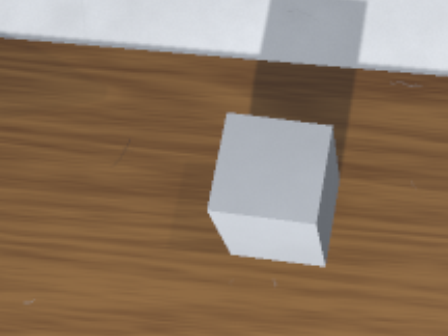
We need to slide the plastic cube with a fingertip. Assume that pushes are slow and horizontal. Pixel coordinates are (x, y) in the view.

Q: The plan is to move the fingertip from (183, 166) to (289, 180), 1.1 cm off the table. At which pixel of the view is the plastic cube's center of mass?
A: (278, 193)

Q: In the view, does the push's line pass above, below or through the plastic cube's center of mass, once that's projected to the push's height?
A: Above it

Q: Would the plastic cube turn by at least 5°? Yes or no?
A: Yes
